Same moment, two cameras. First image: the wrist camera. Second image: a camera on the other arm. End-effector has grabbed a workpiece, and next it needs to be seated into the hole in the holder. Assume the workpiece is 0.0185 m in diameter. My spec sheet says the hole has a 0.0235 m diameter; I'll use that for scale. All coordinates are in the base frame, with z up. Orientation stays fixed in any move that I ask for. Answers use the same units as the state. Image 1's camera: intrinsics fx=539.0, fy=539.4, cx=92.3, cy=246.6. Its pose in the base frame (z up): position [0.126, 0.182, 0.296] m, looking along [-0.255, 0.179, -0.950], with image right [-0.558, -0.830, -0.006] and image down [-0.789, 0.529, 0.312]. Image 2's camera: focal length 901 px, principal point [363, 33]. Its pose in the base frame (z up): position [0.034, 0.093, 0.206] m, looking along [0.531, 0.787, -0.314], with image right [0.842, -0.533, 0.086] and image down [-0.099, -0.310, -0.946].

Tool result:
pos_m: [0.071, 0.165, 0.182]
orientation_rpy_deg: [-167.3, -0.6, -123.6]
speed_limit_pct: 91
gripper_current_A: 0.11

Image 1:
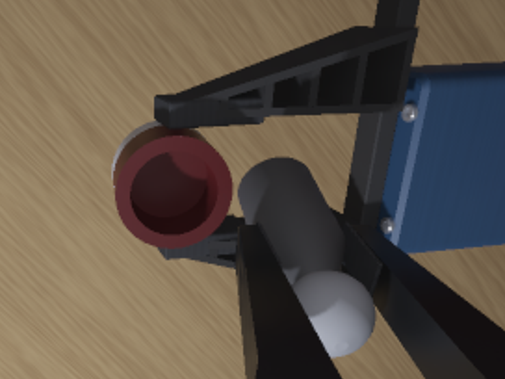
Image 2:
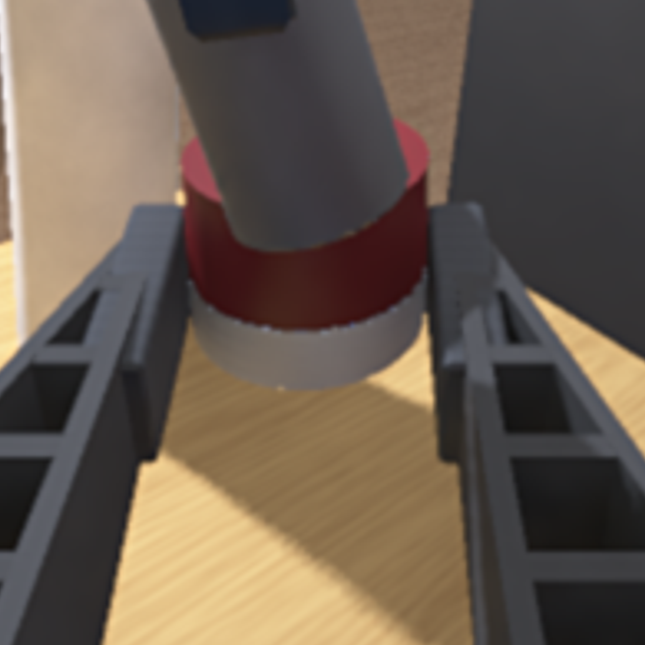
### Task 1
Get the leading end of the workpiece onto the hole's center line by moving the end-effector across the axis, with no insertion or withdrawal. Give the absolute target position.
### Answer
[0.081, 0.187, 0.182]
